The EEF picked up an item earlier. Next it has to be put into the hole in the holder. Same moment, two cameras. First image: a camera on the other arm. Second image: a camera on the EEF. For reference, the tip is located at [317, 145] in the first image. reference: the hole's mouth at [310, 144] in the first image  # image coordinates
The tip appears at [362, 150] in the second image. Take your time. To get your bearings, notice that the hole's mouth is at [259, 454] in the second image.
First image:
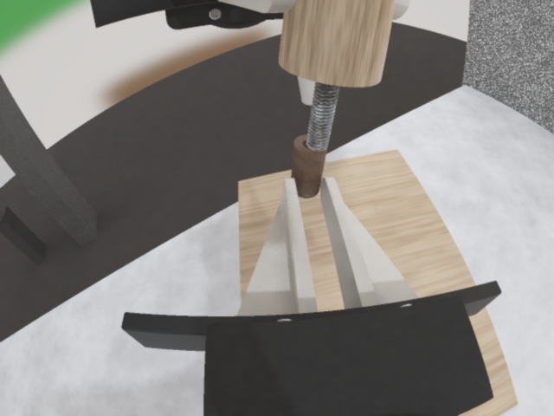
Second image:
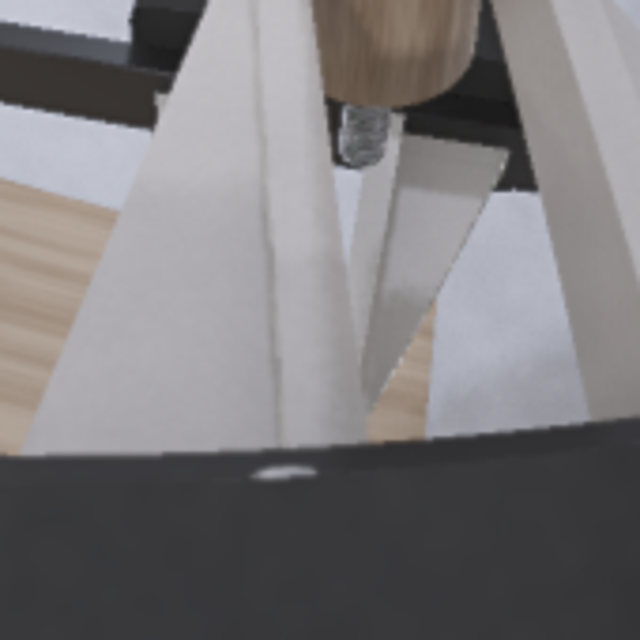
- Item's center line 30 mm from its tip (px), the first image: [335, 34]
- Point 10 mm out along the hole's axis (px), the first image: [313, 124]
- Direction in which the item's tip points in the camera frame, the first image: [-0.05, 0.65, 0.76]
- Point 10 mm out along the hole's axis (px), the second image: [262, 423]
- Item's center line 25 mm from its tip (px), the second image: [377, 15]
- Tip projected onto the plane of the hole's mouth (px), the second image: [346, 252]
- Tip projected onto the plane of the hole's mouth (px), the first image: [307, 205]
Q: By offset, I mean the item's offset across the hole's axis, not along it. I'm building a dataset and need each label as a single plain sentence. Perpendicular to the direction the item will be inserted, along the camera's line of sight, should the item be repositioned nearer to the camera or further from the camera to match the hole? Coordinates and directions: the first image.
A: It should be repositioned further from the camera.
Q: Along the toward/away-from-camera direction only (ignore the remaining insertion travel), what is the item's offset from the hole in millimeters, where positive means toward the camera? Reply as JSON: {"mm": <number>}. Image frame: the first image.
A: {"mm": 34}
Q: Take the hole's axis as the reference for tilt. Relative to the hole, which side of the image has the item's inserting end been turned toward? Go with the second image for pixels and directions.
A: Right
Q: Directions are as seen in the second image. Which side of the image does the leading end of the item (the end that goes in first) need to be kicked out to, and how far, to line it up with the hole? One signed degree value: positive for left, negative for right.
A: 2°
